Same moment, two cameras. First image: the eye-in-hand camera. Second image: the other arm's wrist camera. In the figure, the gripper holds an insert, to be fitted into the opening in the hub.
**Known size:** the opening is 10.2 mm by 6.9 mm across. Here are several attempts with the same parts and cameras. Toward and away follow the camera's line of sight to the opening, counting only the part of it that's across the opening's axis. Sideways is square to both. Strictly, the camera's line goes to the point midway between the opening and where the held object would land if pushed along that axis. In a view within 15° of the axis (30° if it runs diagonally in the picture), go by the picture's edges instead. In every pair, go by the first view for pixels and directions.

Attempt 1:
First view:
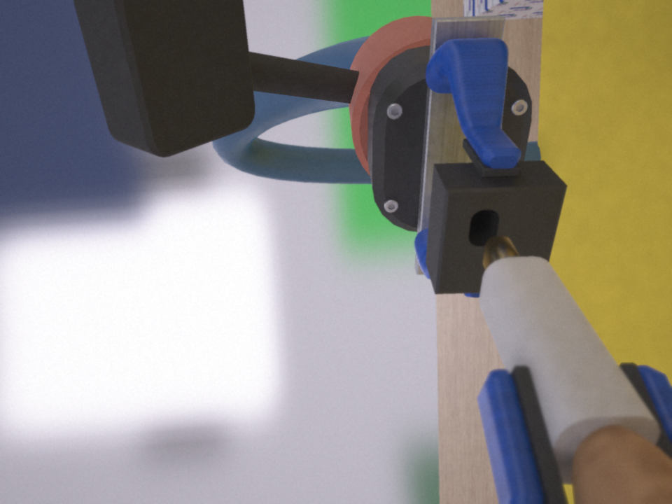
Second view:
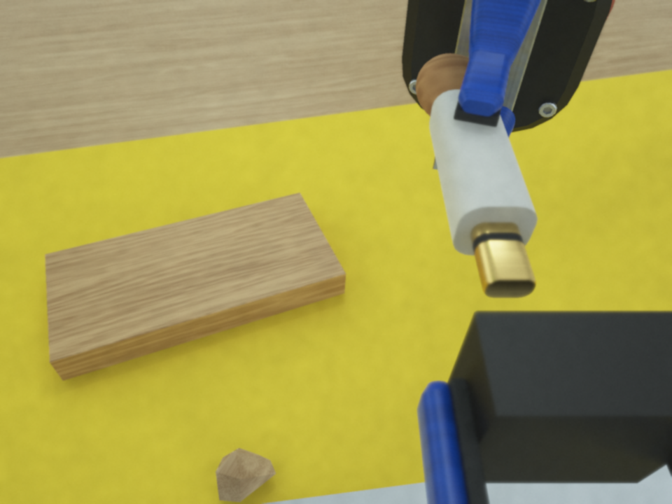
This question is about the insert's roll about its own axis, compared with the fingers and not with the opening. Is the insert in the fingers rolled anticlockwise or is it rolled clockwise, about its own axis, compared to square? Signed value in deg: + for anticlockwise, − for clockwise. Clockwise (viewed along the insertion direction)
0.0
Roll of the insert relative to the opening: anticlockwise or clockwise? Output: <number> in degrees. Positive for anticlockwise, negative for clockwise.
0.0
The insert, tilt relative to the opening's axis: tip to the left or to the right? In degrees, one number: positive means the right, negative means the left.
0.0
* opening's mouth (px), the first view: [483, 228]
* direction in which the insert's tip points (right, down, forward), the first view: [-0.01, -0.54, 0.84]

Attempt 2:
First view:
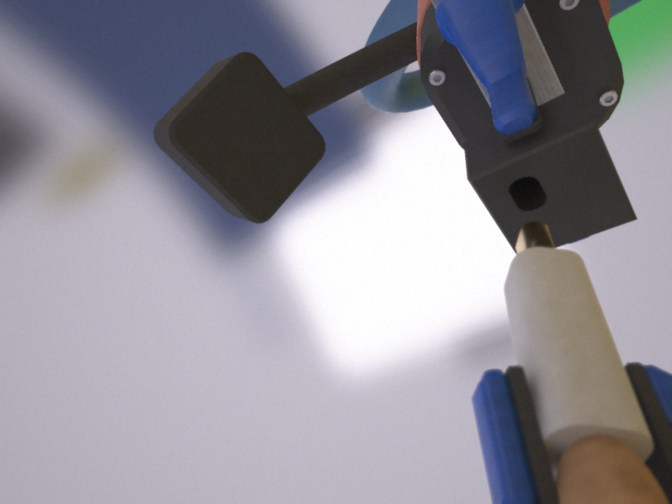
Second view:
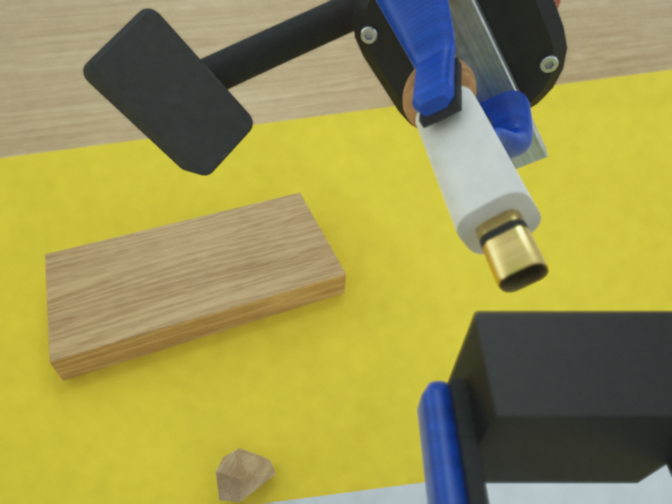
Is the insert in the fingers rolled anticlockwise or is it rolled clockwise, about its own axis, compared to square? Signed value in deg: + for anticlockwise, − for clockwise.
-2.3
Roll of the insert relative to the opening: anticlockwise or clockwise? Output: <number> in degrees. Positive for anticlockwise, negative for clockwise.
-36.5
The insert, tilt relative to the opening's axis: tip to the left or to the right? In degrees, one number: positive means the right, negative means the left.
-1.7
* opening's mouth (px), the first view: [527, 194]
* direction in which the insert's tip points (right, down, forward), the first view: [0.14, -0.62, 0.77]
